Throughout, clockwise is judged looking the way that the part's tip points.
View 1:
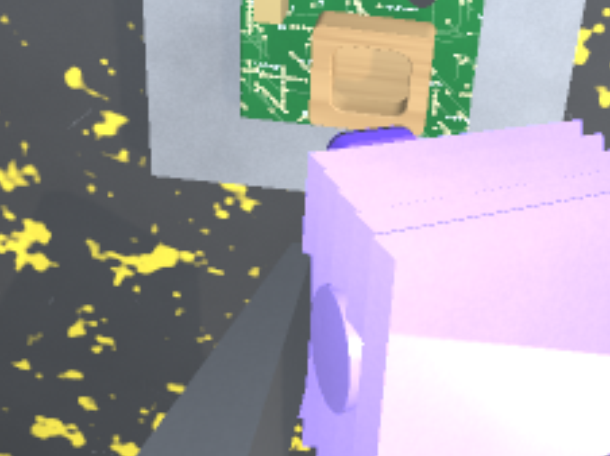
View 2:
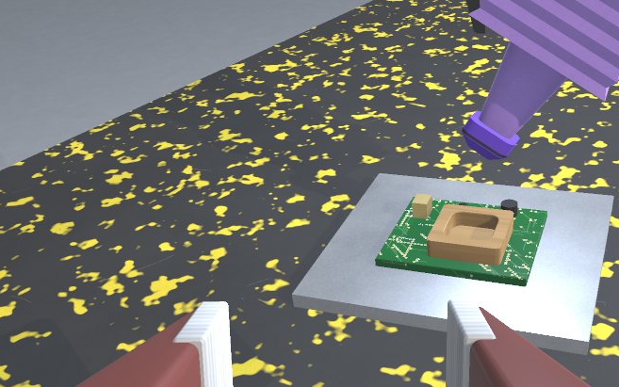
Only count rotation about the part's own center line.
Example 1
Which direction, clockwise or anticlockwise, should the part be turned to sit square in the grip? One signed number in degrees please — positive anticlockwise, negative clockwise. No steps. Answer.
5
